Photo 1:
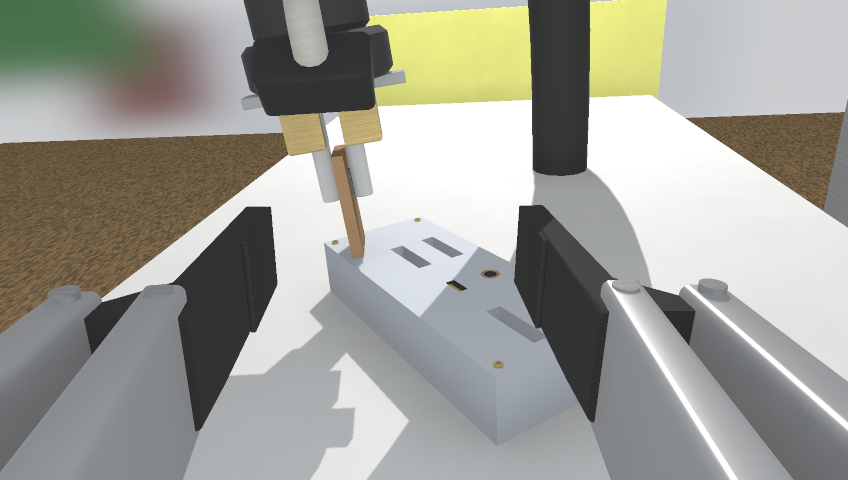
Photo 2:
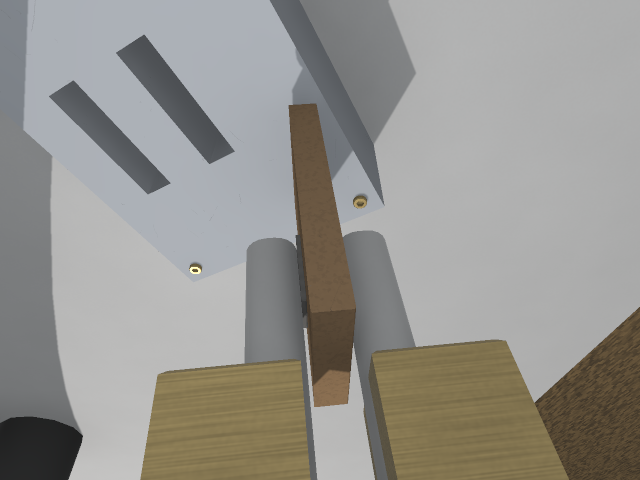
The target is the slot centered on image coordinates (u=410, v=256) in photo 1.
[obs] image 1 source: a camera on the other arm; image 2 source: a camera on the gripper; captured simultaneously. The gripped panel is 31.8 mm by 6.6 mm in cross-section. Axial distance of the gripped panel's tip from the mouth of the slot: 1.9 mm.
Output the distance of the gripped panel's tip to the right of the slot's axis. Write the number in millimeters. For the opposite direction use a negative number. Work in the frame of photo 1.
-29
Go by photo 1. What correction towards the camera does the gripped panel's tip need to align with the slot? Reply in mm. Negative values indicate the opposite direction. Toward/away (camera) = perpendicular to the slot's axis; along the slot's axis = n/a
15
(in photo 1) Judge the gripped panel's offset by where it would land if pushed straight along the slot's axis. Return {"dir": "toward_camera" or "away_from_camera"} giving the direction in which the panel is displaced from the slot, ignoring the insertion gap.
{"dir": "away_from_camera"}
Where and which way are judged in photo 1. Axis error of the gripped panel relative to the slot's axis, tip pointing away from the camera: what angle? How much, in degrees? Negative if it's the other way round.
-2
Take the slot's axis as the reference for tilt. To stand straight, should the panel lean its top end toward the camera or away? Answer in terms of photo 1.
toward
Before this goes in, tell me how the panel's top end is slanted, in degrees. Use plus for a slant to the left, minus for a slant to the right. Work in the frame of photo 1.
+5°
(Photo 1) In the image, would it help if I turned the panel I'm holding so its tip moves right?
No
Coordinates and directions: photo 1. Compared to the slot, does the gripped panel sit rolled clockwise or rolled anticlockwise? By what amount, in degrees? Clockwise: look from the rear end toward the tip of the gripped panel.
clockwise, 27 degrees
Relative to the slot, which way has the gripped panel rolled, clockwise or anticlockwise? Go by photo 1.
clockwise
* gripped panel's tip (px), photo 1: (359, 247)
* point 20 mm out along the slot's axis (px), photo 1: (407, 224)
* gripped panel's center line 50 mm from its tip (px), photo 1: (341, 167)
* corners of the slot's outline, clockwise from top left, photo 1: (390, 249), (402, 245), (432, 264), (419, 268)
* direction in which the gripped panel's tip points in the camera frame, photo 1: [0.16, 0.92, 0.36]
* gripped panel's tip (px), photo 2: (304, 159)
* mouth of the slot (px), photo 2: (180, 106)
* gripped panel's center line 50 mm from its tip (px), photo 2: (325, 317)
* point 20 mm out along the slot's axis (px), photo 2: (159, 151)
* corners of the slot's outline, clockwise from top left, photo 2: (115, 52), (144, 34), (235, 151), (209, 164)
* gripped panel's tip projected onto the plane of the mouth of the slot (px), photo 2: (304, 155)
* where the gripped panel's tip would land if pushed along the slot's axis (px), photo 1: (359, 250)
